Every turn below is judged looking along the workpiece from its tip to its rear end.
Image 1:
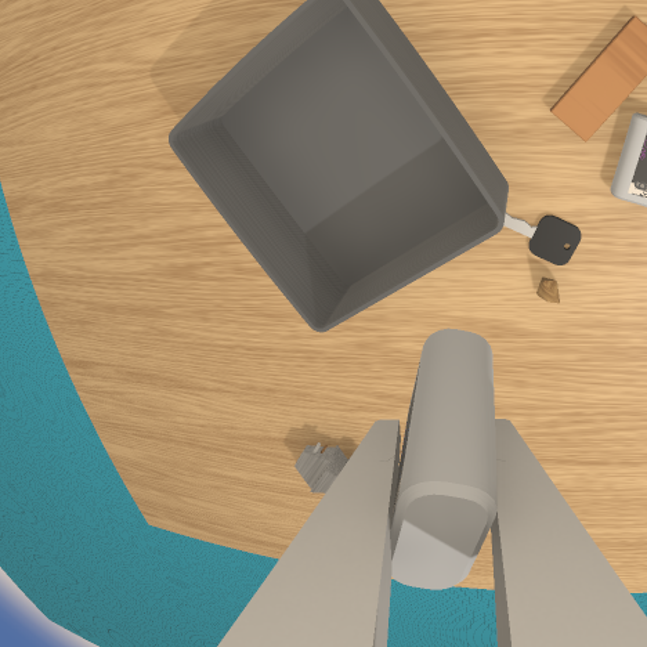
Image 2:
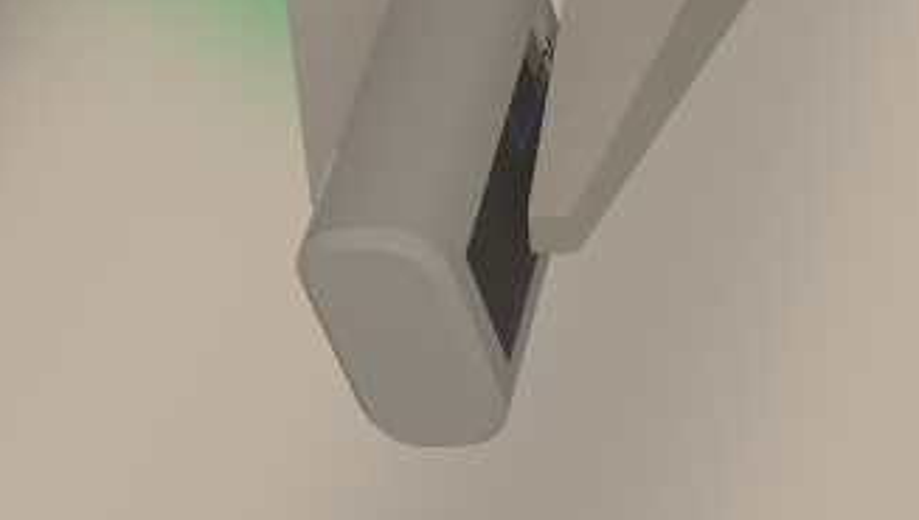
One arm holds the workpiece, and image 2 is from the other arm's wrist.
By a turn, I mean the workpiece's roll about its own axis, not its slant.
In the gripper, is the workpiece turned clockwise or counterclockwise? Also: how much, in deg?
counterclockwise, 12 degrees
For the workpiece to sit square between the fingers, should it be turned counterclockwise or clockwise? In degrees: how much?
clockwise, 12 degrees
